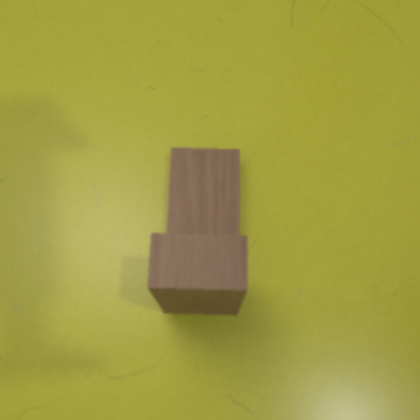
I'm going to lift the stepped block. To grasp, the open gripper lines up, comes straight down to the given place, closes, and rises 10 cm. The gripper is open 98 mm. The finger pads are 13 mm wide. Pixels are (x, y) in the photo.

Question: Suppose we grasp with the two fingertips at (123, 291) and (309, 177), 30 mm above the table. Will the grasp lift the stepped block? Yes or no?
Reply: No
